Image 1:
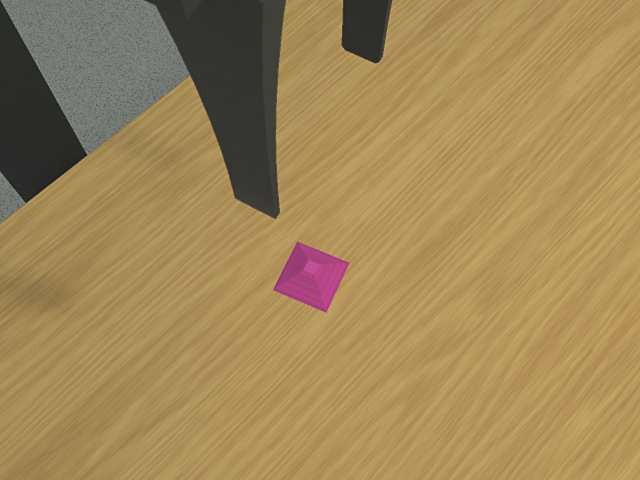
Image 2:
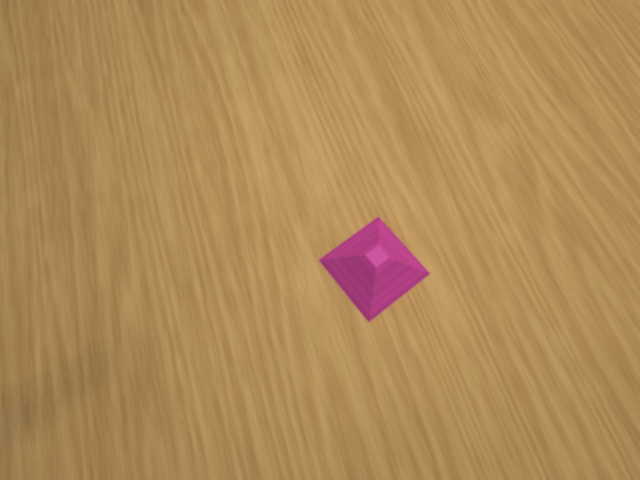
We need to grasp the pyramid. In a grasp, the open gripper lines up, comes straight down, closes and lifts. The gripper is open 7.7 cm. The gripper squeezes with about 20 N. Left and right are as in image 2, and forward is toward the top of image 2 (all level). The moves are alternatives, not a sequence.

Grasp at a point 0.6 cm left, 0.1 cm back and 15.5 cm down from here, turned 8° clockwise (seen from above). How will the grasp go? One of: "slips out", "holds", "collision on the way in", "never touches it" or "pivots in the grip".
slips out

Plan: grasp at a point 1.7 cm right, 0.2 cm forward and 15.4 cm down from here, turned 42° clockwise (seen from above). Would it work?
No.

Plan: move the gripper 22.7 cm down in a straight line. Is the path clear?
No

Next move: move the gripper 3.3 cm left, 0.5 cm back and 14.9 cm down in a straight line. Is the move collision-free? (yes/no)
yes

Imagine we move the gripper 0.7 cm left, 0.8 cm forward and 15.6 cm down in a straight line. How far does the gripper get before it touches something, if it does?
All the way

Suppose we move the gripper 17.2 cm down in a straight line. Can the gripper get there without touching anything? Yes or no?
No
